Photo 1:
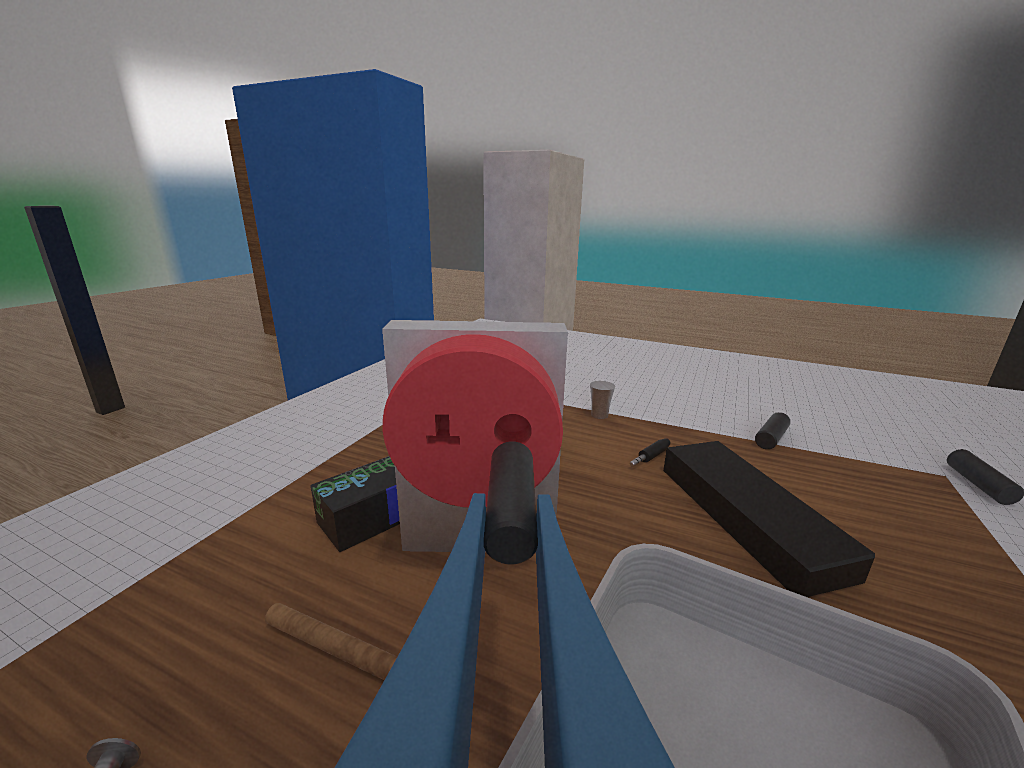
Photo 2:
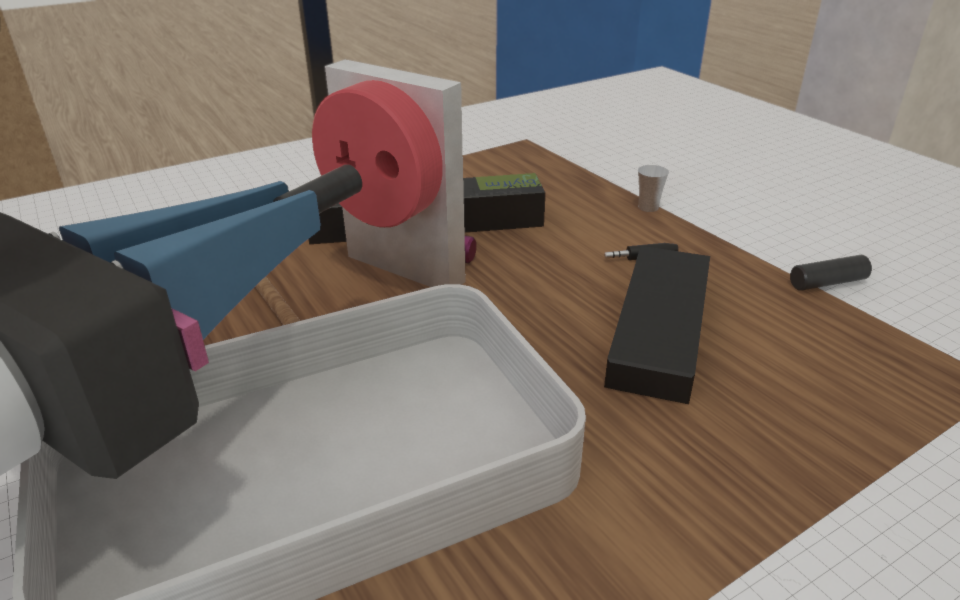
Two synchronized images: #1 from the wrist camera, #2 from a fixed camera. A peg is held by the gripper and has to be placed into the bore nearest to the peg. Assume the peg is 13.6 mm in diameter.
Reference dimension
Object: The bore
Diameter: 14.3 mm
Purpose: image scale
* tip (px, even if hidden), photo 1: [512, 458]
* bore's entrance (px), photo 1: [512, 431]
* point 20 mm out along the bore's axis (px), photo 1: [512, 458]
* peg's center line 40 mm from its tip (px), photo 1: [510, 541]
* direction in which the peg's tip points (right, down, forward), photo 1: [0.01, -0.37, 0.93]
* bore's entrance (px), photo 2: [387, 165]
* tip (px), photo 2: [352, 178]
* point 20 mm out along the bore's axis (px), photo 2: [358, 180]
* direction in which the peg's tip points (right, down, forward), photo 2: [0.56, -0.46, 0.69]
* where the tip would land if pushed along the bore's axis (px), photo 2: [386, 160]
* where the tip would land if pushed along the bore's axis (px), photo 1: [512, 425]
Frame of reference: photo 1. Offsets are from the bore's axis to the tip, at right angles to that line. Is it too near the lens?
Yes
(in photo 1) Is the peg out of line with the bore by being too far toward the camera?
Yes
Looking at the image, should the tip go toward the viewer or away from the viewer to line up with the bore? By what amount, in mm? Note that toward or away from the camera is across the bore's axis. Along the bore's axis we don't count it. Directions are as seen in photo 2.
away, 1 mm
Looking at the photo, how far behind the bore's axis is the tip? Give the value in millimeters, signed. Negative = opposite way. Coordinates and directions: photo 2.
-1
